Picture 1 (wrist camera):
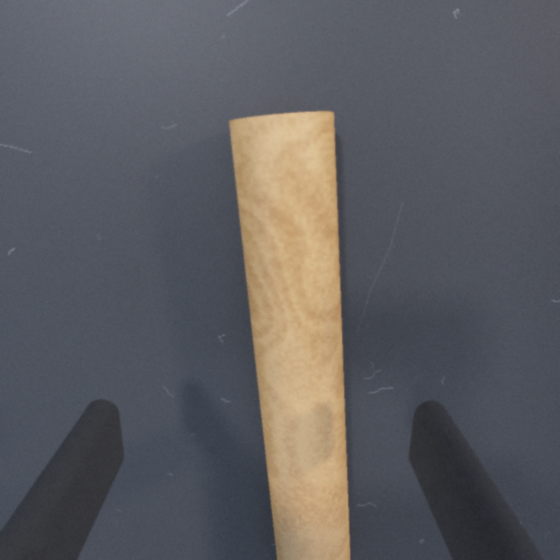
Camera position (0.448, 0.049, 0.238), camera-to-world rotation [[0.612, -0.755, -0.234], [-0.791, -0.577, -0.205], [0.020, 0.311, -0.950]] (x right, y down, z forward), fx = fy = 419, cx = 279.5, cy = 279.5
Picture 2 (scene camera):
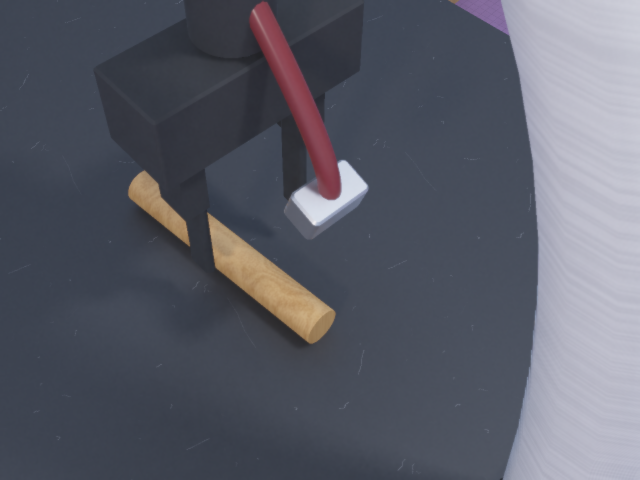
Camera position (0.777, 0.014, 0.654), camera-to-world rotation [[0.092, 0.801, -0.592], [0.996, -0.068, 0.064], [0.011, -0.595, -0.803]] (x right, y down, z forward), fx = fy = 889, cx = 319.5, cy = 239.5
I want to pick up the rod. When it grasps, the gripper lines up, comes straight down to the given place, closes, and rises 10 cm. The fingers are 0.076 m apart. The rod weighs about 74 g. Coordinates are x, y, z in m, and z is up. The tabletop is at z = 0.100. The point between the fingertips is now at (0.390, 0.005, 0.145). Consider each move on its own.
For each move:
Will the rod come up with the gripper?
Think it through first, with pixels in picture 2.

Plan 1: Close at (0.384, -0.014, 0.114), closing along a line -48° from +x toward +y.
Open fingertips: (189, 283) and (262, 222)
Their height above the table: 0.014 m
Way in: clear.
The fingers overlap it by 0.015 m from their tips.
Width at the pads: 0.028 m
Once gripped, the pads press on it about 5° from head-on.
Weight: about 74 g
Center of mass: (227, 252), 0.001 m horizontally from the middle of where it's gripped
The pads can hold that.
Answer: Yes

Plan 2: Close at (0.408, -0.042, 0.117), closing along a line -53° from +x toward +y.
Open fingertips: (145, 308) and (229, 250)
Their height above the table: 0.017 m
Way in: a finger hits the rod at (235, 246).
Answer: No

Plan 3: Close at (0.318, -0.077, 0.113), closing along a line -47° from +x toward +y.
Open fingertips: (106, 218) and (179, 163)
Their height above the table: 0.013 m
Way in: clear.
The fingers overlap it by 0.016 m from their tips.
Width at the pads: 0.028 m
Once gripped, the pads press on it head-on.
Weight: about 74 g
Center of mass: (227, 252), 0.091 m horizontally from the middle of where it's gripped
The pads can hold that.
Answer: Yes

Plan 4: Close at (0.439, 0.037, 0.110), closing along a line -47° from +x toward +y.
Open fingertips: (264, 346) and (336, 279)
Their height above the table: 0.010 m
Way in: clear.
The fingers overlap it by 0.019 m from their tips.
Width at the pads: 0.028 m
Once gripped, the pads press on it head-on.
Weight: about 74 g
Center of mass: (227, 252), 0.075 m horizontally from the middle of where it's gripped
The pads can hold that.
Answer: Yes

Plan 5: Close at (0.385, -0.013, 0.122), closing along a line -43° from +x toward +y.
Open fingertips: (191, 279) and (260, 214)
Their height above the table: 0.022 m
Way in: clear.
The fingers overlap it by 0.006 m from their tips.
They meet a corner or a slope.
That's too steep for friction to hold.
Answer: No

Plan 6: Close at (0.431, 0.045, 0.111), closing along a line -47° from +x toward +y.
Open fingertips: (274, 334) and (345, 268)
Their height above the table: 0.011 m
Way in: clear.
The fingers overlap it by 0.017 m from their tips.
Width at the pads: 0.028 m
Once gripped, the pads press on it head-on.
Weight: about 74 g
Center of mass: (227, 252), 0.074 m horizontally from the middle of where it's gripped
The pads can hold that.
Answer: Yes
